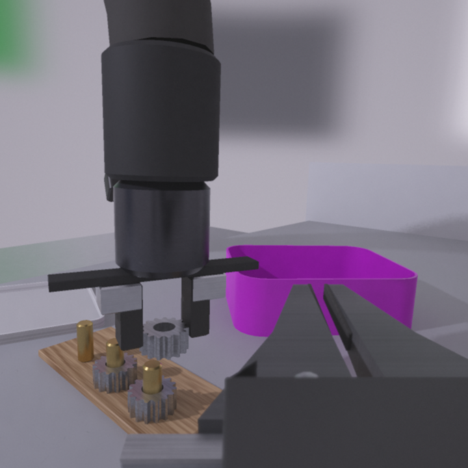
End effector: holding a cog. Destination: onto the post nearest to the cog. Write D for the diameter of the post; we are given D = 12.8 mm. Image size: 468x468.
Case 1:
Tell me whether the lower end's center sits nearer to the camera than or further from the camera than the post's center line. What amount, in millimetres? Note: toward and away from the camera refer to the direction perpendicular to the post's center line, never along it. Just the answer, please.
further, 2 mm

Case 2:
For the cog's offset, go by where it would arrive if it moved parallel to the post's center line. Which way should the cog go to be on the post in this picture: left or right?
left

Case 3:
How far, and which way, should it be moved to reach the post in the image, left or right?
8 mm left

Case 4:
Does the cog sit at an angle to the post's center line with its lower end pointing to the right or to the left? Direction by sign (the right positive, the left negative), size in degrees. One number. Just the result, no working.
0

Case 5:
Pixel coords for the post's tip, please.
(152, 363)

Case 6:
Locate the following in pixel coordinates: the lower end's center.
(164, 348)

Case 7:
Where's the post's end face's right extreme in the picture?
(160, 363)

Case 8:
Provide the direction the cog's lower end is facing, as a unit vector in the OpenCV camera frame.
[-0.03, 0.98, 0.18]

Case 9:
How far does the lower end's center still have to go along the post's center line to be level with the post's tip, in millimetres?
10 mm

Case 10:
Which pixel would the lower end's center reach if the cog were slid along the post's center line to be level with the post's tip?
(164, 361)

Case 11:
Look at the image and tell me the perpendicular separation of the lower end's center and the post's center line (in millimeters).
8 mm
